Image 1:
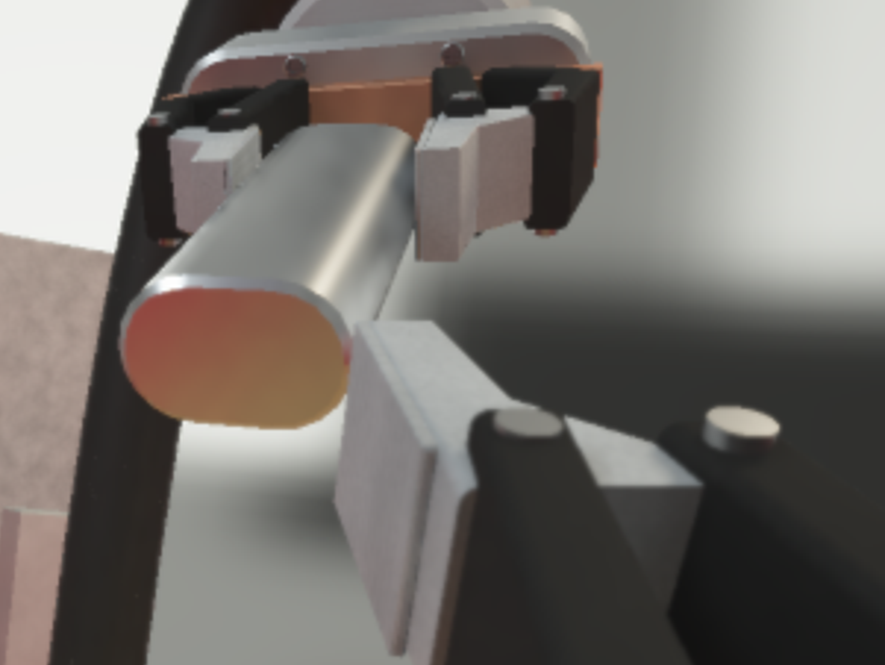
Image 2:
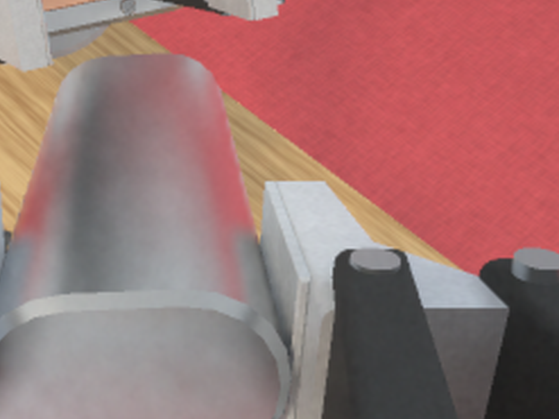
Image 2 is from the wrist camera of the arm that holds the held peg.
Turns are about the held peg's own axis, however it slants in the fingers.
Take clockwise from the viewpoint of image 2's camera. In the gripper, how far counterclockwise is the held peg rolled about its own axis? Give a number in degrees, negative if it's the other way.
3
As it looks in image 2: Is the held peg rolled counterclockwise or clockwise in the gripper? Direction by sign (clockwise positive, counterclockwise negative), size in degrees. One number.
-3
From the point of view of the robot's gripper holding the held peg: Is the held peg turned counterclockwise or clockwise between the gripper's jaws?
counterclockwise
